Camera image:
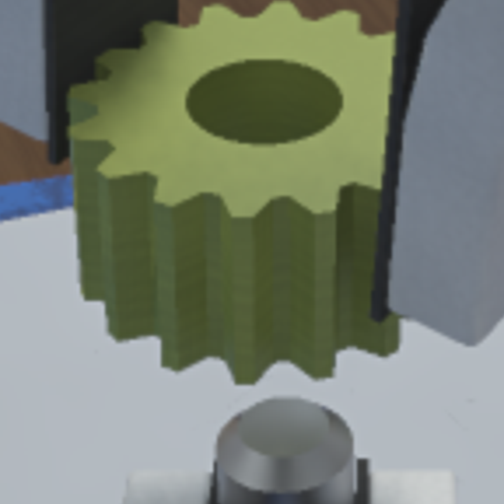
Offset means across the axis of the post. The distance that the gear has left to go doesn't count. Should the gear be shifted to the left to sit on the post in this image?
No
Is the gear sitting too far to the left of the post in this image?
Yes
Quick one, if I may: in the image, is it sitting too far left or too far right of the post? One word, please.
left
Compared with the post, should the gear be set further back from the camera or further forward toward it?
Further forward
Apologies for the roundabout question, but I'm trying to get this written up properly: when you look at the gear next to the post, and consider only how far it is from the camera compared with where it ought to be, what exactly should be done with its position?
Move it closer to the camera
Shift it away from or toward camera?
Toward
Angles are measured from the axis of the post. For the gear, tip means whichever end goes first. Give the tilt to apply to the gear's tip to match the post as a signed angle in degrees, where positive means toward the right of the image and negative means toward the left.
+2°
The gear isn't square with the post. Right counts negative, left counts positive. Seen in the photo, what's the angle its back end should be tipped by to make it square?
2°
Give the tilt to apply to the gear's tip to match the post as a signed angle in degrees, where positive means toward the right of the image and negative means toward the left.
+2°
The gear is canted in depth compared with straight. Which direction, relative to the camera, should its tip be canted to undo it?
Toward the camera
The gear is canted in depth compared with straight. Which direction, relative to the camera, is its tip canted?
Away from the camera
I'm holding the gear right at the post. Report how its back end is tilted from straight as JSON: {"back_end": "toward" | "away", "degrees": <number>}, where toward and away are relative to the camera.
{"back_end": "toward", "degrees": 2}
